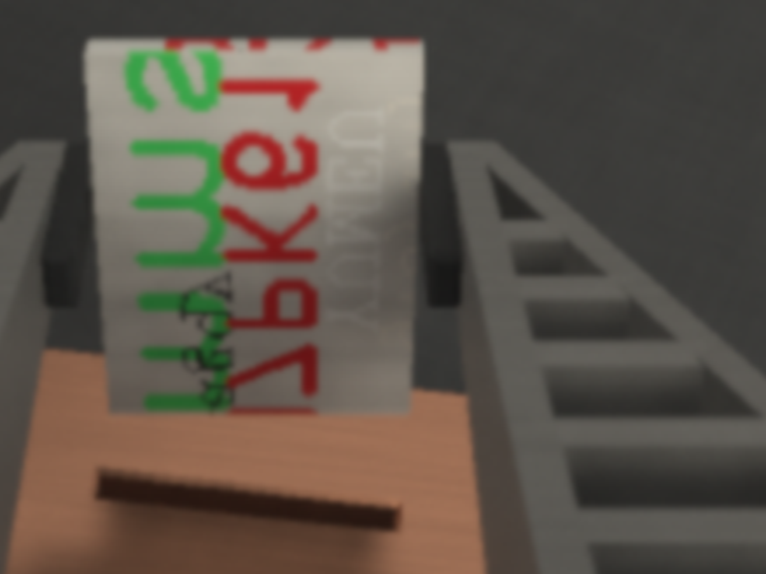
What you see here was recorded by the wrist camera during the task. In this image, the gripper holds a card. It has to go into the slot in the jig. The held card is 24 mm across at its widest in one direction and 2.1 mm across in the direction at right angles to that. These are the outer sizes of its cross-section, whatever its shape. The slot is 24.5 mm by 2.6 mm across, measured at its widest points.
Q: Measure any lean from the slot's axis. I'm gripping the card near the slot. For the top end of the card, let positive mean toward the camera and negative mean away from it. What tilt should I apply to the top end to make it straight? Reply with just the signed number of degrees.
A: 11
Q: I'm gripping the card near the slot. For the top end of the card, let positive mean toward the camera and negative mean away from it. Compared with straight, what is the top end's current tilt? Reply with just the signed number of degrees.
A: -11
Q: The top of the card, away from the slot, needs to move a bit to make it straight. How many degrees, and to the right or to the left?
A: 5° to the right
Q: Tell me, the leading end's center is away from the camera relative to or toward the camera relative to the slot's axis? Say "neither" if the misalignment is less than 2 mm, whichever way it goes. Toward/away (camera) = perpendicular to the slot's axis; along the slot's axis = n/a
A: away
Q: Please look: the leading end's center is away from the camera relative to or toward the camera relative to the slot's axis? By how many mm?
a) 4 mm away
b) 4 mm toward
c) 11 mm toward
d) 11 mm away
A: a
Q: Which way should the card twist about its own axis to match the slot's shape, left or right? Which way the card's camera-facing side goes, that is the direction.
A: left
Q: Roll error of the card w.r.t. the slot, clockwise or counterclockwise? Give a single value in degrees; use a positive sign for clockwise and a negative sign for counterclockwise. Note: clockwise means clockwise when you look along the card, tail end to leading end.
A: -4
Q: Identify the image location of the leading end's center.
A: (259, 409)
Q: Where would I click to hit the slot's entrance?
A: (246, 499)
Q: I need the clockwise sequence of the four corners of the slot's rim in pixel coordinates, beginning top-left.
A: (99, 471), (397, 503), (396, 529), (94, 495)
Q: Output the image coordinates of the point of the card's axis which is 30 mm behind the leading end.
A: (254, 70)
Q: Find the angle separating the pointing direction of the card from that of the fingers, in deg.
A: 90°
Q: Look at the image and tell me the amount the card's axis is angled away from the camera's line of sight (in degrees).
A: 54°
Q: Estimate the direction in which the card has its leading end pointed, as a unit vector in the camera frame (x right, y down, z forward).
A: [0.00, 0.87, 0.50]
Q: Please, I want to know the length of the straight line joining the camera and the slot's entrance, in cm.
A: 14.6 cm
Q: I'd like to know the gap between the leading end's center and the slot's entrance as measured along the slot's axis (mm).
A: 7 mm
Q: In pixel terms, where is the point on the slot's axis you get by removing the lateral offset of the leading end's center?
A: (252, 444)
